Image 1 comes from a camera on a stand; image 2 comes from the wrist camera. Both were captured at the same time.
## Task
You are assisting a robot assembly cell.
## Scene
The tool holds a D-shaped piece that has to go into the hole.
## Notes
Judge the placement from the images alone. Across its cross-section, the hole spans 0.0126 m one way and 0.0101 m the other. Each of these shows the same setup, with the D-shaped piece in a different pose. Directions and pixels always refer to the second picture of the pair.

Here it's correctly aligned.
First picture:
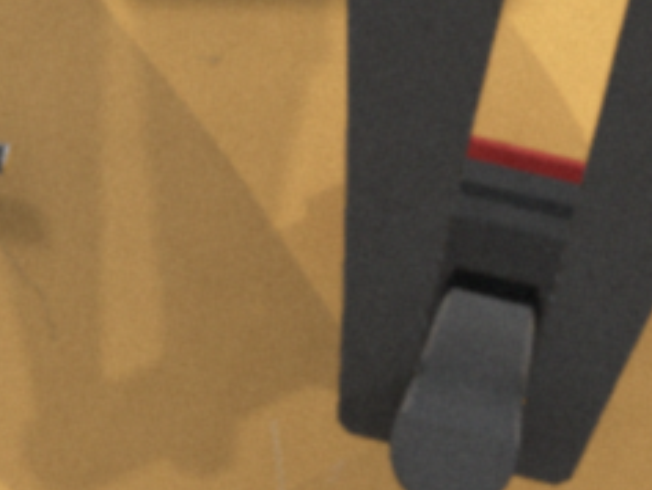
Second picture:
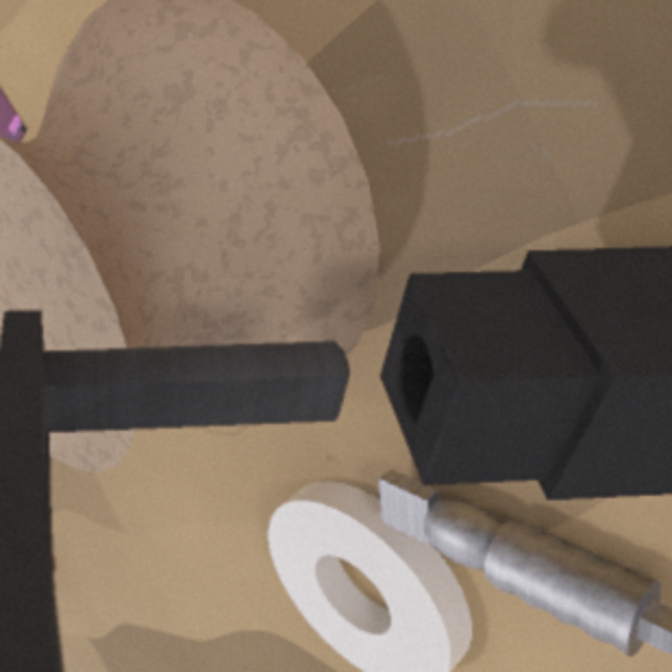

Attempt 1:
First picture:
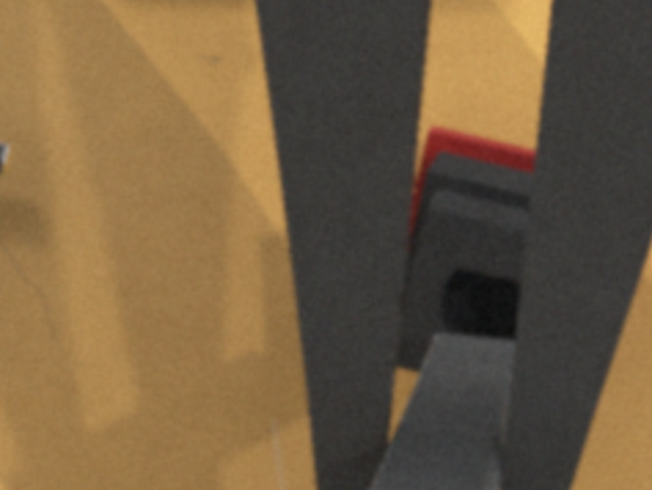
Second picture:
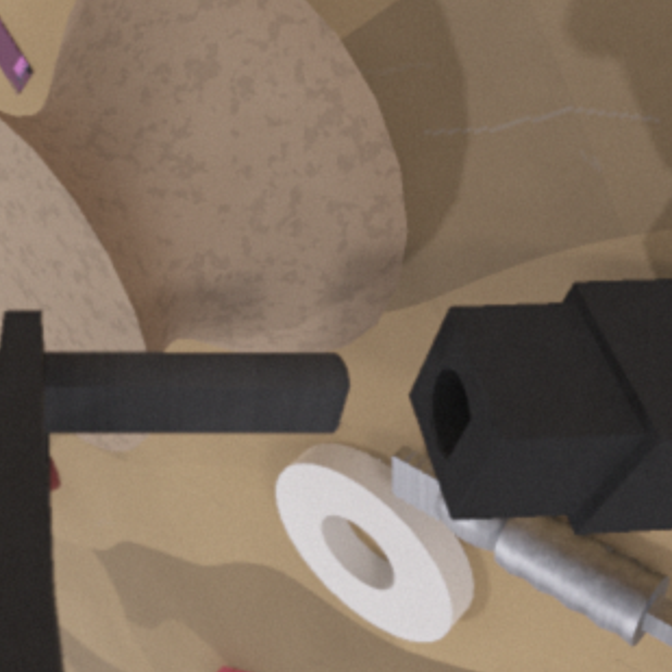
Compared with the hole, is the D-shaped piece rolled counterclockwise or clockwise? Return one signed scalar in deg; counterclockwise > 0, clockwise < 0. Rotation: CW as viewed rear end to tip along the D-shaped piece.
8
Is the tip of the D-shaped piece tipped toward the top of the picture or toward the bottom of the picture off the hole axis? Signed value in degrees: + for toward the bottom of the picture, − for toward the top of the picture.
2

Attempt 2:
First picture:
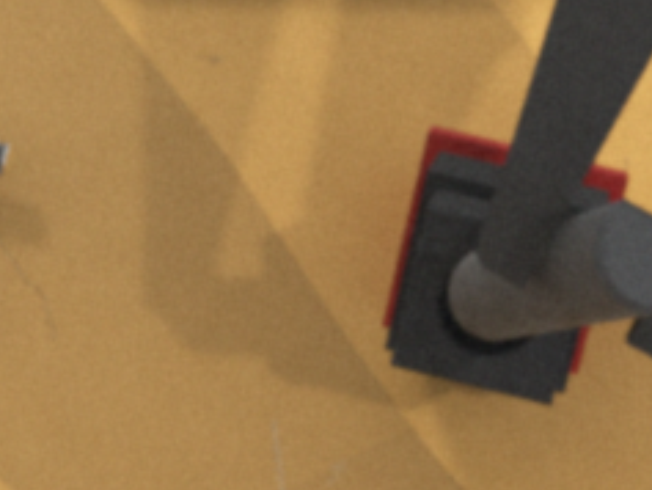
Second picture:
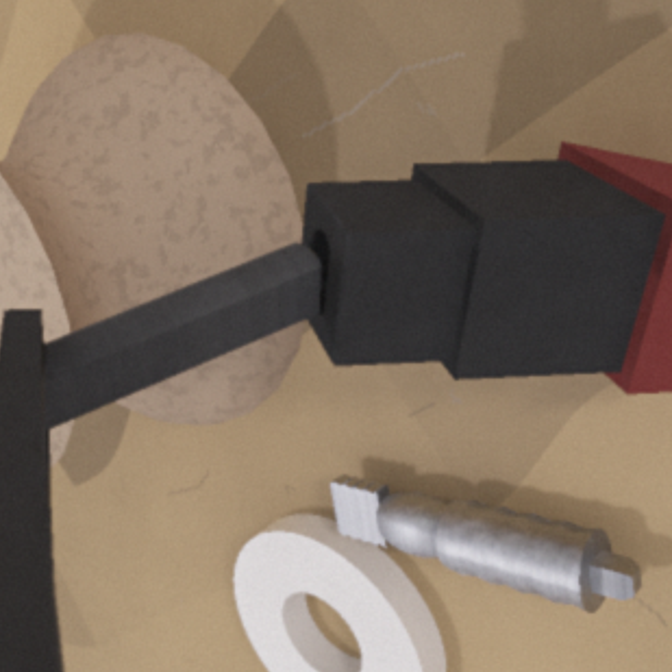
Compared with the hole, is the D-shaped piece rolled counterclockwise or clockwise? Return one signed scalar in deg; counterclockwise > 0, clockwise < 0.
-15
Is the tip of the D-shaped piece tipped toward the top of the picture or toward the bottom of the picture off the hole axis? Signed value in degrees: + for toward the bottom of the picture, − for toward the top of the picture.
-19

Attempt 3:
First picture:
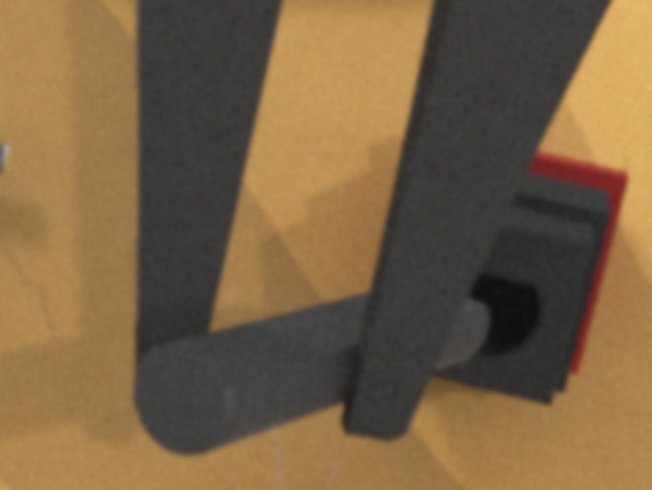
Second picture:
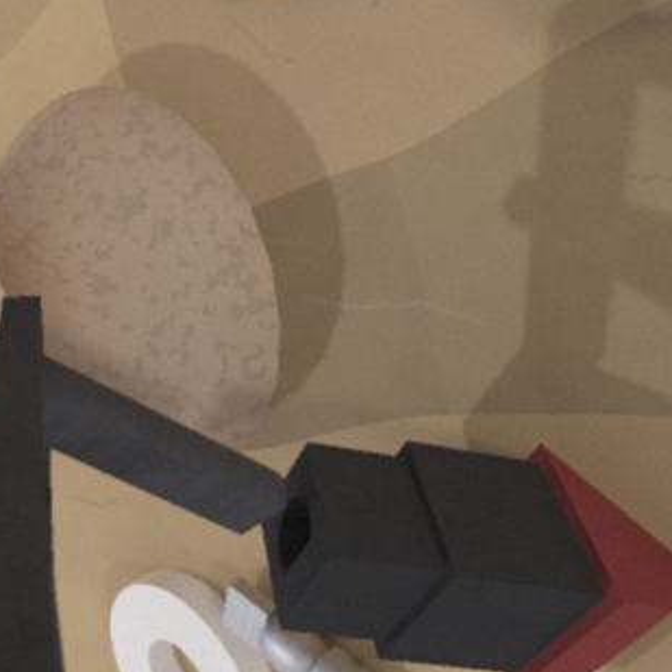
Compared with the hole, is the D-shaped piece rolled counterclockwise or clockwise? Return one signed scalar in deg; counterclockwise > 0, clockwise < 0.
-4
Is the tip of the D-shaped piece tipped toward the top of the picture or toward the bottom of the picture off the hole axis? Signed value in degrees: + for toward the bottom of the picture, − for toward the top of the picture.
14

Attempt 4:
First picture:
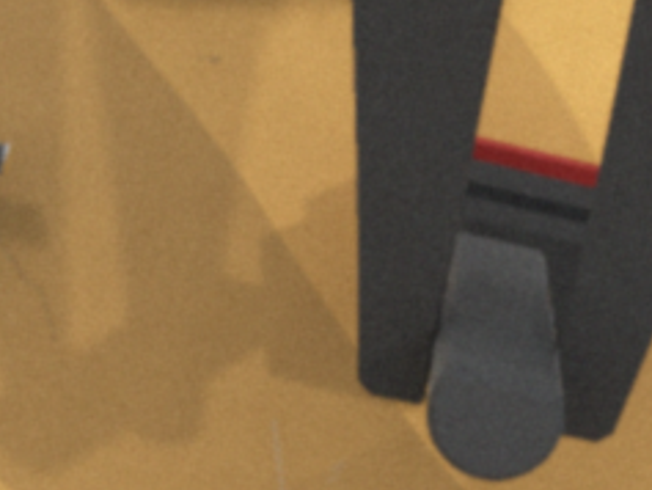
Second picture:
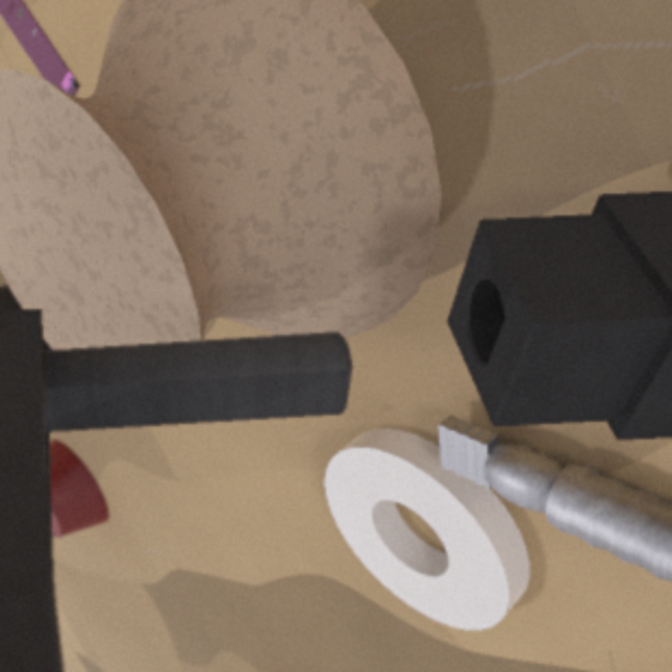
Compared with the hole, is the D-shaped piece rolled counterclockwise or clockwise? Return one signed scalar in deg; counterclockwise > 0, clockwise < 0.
0
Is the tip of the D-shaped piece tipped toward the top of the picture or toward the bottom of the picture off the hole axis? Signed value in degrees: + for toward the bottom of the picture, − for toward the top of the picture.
-1

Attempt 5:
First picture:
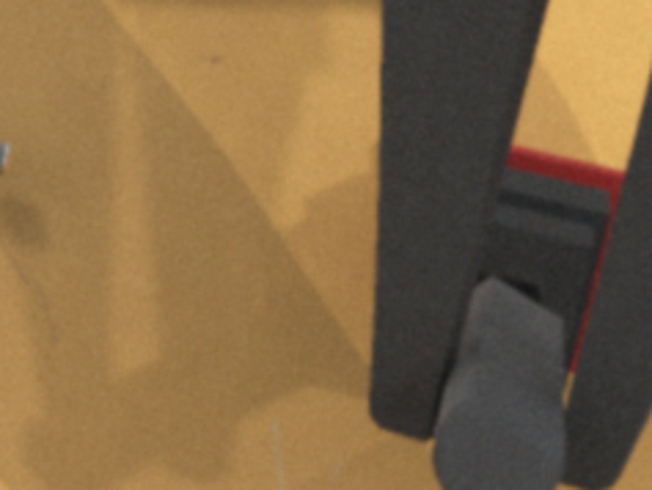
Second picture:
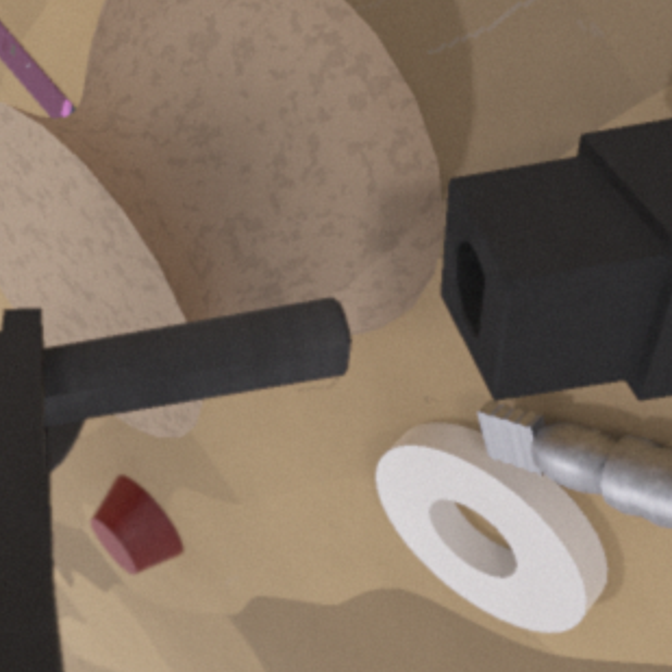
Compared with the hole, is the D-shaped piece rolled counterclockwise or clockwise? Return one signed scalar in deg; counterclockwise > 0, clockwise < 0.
-18
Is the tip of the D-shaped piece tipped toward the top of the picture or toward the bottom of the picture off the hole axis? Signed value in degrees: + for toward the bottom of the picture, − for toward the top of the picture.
-1
